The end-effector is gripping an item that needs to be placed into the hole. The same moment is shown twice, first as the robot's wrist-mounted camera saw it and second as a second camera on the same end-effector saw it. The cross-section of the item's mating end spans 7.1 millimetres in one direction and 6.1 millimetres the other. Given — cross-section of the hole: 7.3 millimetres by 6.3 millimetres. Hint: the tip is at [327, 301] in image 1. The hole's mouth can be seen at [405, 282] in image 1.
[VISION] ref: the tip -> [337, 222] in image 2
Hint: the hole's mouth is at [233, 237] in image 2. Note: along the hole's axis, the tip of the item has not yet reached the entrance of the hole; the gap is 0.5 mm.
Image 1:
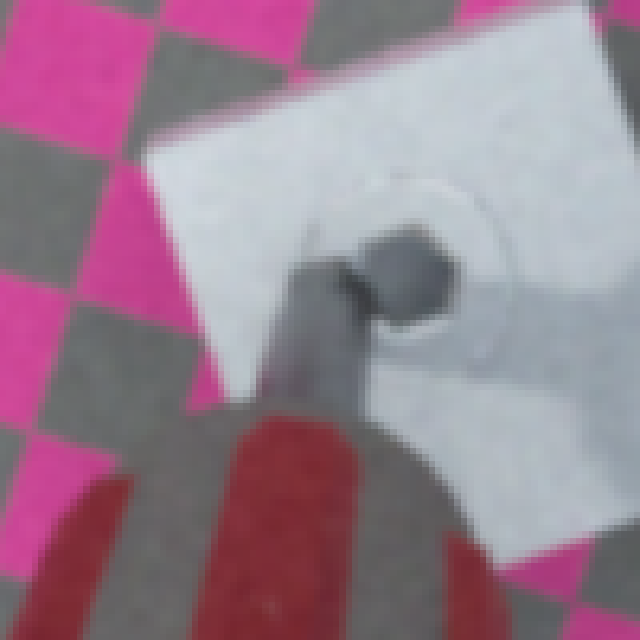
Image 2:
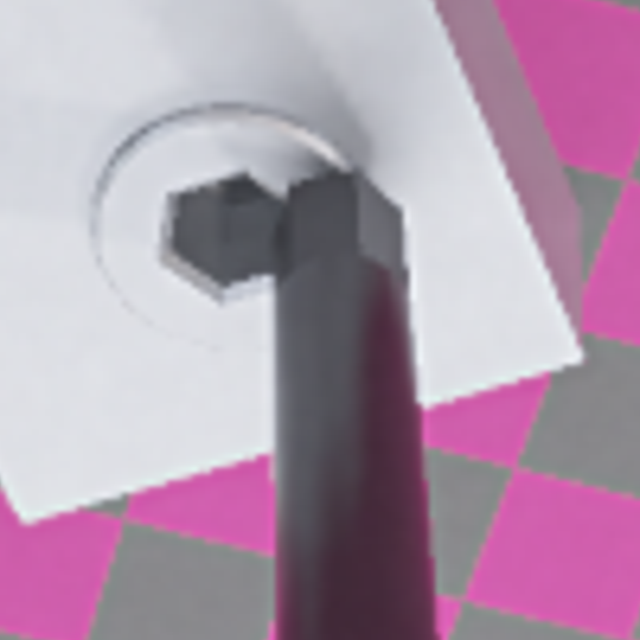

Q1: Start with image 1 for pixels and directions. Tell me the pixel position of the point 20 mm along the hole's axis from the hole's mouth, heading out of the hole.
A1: [419, 329]

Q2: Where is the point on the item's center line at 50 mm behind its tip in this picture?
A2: [287, 535]

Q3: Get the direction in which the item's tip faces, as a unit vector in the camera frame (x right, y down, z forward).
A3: [0.07, -0.09, 0.99]

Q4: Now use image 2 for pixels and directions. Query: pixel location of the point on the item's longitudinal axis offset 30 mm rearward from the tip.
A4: [352, 531]

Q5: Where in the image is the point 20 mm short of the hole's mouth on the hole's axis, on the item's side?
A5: [209, 468]

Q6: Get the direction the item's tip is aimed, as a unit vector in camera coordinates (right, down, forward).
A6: [-0.06, -0.50, 0.86]

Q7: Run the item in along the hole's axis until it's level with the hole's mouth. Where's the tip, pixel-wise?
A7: [337, 217]

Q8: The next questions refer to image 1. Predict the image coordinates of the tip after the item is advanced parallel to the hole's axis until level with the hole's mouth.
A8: [327, 300]

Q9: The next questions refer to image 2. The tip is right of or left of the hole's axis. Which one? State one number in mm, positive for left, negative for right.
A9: -5.3

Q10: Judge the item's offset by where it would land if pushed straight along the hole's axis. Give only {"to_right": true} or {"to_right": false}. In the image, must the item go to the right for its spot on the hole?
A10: {"to_right": false}

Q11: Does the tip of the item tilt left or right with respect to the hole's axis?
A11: Left

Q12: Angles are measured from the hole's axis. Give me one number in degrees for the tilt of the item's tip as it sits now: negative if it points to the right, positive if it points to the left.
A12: +3°

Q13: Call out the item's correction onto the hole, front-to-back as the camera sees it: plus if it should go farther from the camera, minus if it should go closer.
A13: +1.8 mm

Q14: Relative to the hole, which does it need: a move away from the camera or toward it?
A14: away

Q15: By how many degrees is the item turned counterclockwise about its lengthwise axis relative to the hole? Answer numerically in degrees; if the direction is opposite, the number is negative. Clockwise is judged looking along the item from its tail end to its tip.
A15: -6

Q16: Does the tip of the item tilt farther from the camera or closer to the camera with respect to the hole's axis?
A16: Farther

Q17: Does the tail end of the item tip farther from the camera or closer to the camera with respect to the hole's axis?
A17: Closer
